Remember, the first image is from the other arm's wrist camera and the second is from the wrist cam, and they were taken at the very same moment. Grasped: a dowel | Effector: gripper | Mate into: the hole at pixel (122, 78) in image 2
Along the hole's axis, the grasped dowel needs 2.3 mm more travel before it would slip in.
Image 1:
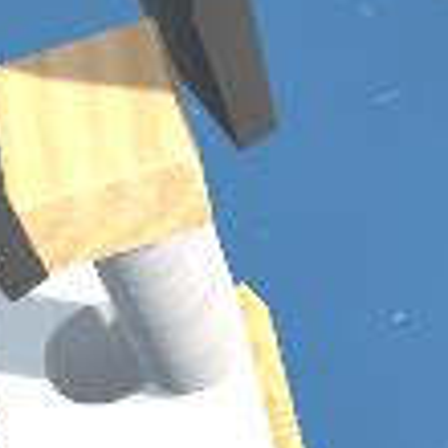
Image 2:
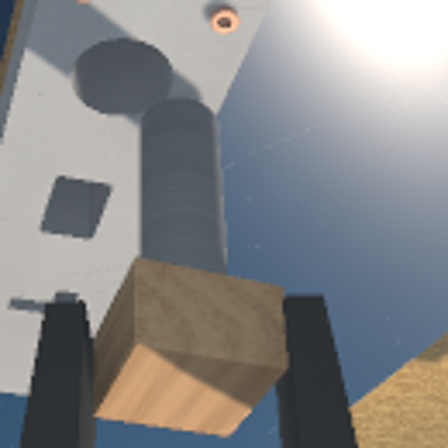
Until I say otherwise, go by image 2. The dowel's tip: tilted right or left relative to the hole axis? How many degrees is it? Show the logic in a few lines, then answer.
Tip at x=179, y=126
30 mm back along its center line: x=183, y=282
If it were straight, that would be at x=192, y=280
The difference has a component of 8.6 px left
At about 7.4 px/mm, that's 8.6 / 7.4 = 1.2 mm
Its tail end leans asin(1.2 / 30) = 2° that way, so its tip points right
So: Right, 2°
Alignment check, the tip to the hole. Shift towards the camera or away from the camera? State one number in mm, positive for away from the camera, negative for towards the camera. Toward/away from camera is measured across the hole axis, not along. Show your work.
Image 2: tip at x=179, y=126, hole at x=122, y=78
Image 1: tip at x=190, y=351, hole at x=104, y=352
Let g be the gap along the axis, d the offset away from image 2's camera, and s the offset to the right in image 2
s ≈ 8.3 mm
In image 2 it looks 7.7 mm out along the axis: 0.65 g + 0.76 d - 0.04 s = 7.7
In image 1 it looks -4.1 mm out along the axis: 0.61 g - 0.78 d + 0.14 s = -4.1
Solving: g = 2.3 mm, d = 8.6 mm
So: -8.6
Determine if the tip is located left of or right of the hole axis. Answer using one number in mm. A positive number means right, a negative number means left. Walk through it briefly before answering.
Tip at x=179, y=126, hole at x=122, y=78
Gap along the axis ≈ 2.3 mm
Pushed straight in, it lands at x=178, y=116
Its miss has a component of 53.9 px right
Scale that way ≈ 6.47 px/mm
Offset = 53.9 / 6.47 = 8.3 mm
So: 8.3
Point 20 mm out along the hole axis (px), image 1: x=62, y=256
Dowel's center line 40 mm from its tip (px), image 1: x=100, y=152
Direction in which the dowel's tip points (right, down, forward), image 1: [0.24, 0.40, 0.88]
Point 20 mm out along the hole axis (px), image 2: x=124, y=174
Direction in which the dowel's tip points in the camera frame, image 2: [0.01, -0.81, 0.59]
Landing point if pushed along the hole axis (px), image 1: x=194, y=362
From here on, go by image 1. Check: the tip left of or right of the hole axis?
Right
